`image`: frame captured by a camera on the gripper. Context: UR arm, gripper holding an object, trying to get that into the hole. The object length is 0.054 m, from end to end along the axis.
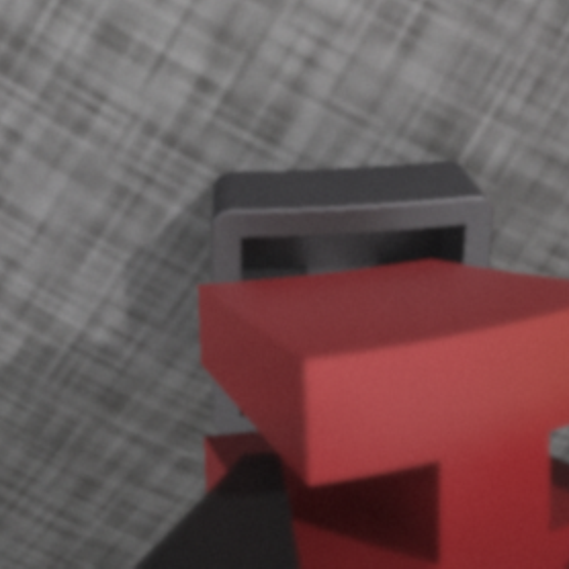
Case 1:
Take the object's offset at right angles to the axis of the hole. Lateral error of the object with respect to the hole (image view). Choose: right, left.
Left

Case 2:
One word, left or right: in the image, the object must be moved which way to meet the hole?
right

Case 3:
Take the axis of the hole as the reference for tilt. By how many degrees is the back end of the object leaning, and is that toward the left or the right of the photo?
16°, toward the right.

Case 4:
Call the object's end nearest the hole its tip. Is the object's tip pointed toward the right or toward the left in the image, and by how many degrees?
Toward the left, 16°

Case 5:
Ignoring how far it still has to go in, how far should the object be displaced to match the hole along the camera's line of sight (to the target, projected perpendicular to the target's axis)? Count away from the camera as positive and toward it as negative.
+3 mm

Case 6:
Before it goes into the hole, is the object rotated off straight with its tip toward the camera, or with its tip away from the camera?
It's rotated with its tip away from the camera.

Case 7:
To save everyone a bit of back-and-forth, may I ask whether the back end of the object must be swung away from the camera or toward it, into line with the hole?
Away

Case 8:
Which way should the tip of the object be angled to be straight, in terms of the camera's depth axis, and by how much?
Toward the camera, 17°
